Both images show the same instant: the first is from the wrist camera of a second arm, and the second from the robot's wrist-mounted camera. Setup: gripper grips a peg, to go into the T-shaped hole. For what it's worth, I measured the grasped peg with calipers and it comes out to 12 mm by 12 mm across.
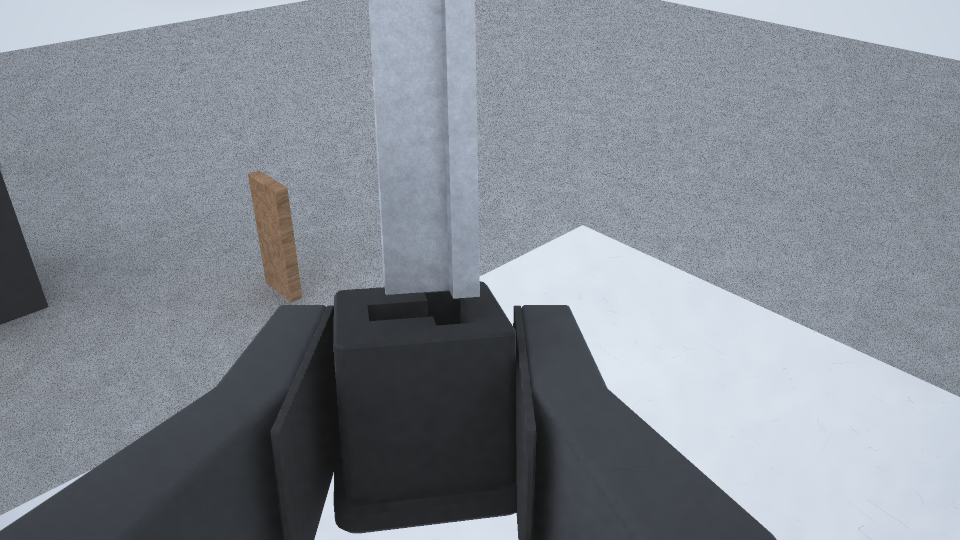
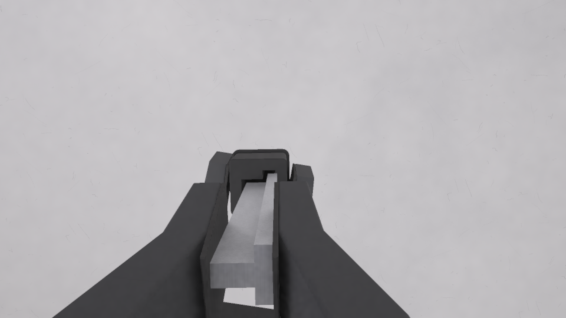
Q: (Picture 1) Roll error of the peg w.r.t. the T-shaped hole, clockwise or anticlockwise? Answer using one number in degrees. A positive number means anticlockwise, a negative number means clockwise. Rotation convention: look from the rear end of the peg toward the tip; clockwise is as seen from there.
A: 0

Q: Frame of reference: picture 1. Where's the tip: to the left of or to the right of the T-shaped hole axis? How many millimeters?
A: 1.6 mm right

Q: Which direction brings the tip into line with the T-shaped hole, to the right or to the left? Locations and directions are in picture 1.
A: left

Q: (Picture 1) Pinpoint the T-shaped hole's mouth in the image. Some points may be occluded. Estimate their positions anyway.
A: (418, 309)

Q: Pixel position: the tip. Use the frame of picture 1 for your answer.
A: (429, 286)

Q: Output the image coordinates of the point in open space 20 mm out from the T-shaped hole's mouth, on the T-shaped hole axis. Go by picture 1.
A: (412, 164)

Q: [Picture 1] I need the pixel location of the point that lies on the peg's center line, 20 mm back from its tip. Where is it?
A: (423, 138)

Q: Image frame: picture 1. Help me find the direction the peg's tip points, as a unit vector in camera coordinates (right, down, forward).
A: [0.02, 0.96, 0.28]

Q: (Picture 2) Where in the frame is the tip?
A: (262, 188)

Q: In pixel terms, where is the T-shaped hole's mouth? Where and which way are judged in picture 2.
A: (258, 187)

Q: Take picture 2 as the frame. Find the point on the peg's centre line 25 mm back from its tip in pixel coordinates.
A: (258, 202)

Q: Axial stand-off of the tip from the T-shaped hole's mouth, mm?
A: 3.3 mm

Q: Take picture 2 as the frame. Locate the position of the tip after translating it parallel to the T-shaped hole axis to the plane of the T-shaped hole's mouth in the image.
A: (262, 187)

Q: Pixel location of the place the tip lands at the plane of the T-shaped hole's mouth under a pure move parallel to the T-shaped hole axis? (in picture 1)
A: (429, 308)

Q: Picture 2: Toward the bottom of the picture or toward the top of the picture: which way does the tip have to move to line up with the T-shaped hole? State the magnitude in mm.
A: 0.1 mm up
